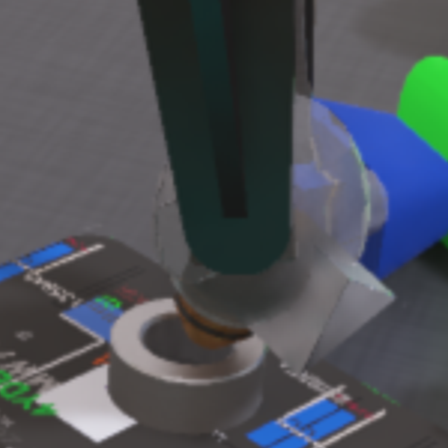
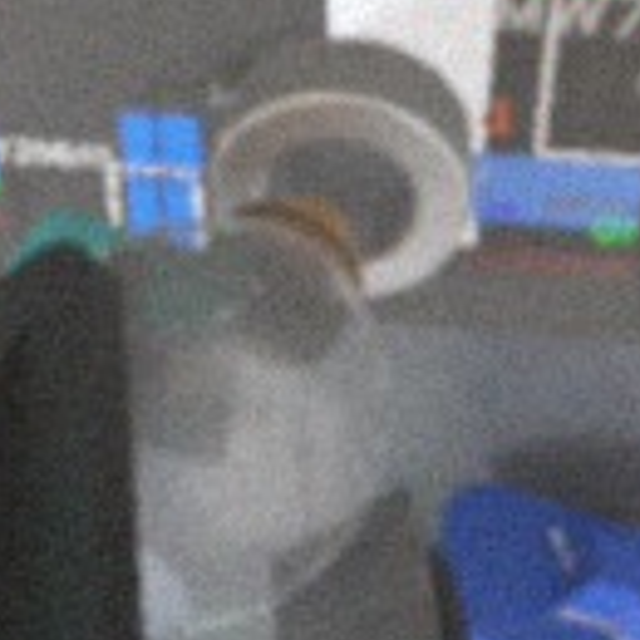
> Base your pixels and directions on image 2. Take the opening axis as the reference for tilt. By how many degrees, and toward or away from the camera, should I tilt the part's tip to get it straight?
7 degrees, away from the camera.
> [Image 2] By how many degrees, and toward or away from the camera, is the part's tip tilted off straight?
7 degrees, toward the camera.
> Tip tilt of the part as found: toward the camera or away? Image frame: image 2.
As found, the tip is tilted 7° toward the camera.
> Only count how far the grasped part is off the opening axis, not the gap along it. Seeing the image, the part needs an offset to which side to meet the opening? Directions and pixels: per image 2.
The right
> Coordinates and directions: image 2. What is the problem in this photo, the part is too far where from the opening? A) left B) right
A
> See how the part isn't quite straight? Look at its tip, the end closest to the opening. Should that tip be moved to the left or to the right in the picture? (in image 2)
Left
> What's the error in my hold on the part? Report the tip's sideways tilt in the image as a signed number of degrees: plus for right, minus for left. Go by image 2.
16°
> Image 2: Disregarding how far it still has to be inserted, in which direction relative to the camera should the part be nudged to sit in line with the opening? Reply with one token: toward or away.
toward
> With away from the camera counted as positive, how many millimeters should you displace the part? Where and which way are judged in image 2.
-2 mm
